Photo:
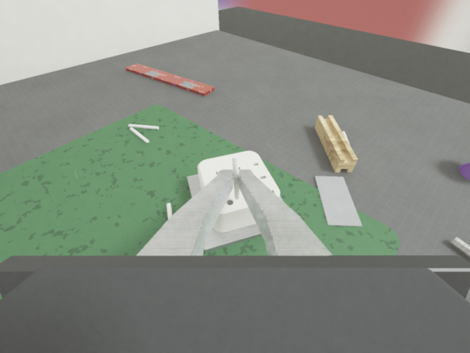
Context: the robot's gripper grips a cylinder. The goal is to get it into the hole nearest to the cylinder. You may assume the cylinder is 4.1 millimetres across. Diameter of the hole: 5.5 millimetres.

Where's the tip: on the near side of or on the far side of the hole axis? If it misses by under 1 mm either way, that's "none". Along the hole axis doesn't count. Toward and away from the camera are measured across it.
none
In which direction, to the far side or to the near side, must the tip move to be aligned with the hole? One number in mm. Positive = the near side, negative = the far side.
0
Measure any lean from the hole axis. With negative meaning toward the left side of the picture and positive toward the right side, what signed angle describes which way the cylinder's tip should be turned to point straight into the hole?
-1.9°
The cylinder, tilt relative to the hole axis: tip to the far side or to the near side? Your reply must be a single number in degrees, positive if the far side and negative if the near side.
-1.7
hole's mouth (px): [230, 202]
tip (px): [237, 199]
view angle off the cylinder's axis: 40.8 degrees
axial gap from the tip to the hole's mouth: 4 mm
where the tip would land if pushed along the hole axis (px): [237, 202]
